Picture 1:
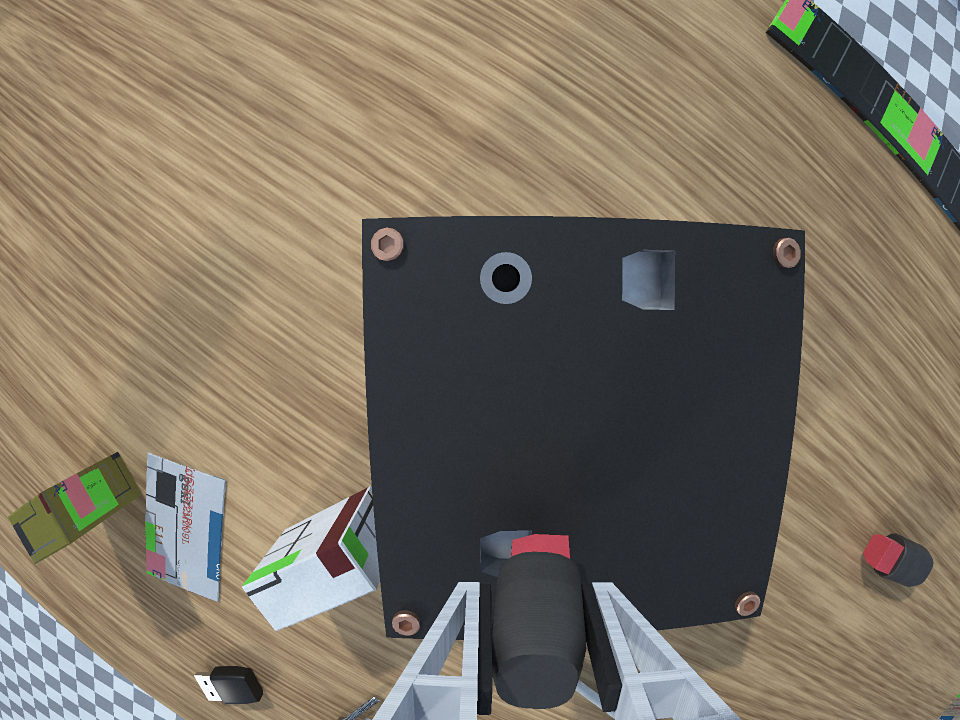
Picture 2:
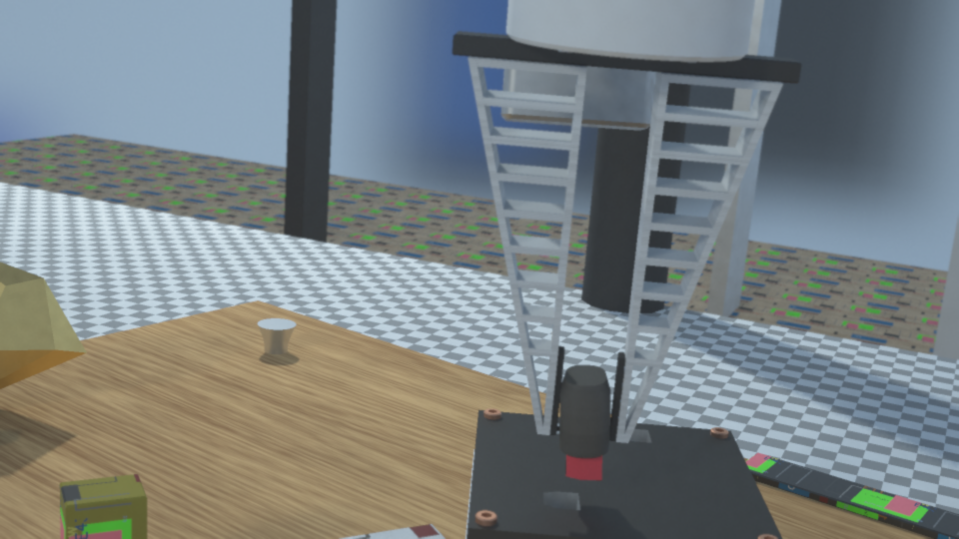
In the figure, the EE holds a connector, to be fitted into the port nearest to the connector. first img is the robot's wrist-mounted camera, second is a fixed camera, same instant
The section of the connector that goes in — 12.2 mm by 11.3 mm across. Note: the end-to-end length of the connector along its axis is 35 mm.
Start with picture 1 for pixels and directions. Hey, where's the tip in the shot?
(538, 557)

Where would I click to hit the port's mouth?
(505, 555)

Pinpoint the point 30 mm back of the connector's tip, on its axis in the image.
(537, 663)

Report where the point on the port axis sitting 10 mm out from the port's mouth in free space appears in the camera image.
(507, 577)

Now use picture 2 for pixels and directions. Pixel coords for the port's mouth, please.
(561, 500)

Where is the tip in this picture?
(583, 470)

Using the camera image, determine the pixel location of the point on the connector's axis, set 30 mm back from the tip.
(585, 387)

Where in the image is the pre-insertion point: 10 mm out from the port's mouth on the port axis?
(564, 471)

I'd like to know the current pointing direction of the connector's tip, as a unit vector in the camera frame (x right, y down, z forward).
[0.02, 0.93, 0.38]

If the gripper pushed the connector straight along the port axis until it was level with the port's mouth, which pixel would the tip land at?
(580, 495)

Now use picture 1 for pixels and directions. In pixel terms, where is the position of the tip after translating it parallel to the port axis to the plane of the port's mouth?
(535, 537)

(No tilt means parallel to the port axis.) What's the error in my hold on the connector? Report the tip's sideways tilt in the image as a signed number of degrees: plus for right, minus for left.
6°

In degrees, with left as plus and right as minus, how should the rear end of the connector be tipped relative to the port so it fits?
-6°

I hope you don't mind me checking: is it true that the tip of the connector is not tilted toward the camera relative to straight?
No

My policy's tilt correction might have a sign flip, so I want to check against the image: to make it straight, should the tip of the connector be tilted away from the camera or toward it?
The tip should be tilted away from the camera.

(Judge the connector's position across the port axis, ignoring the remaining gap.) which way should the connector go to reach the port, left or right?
left

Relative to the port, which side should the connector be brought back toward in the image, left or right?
Left

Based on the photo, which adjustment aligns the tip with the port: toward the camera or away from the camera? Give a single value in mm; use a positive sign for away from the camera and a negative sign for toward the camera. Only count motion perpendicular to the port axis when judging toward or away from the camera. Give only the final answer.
+3.6

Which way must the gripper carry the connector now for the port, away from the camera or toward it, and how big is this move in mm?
Away from the camera, 3.6 mm.

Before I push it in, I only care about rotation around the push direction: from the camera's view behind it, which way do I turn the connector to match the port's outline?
Counterclockwise

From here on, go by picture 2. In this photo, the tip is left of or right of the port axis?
right

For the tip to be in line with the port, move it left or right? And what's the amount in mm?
left, 6.1 mm

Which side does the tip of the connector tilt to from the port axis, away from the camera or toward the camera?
away

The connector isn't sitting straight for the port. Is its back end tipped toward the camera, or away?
Toward
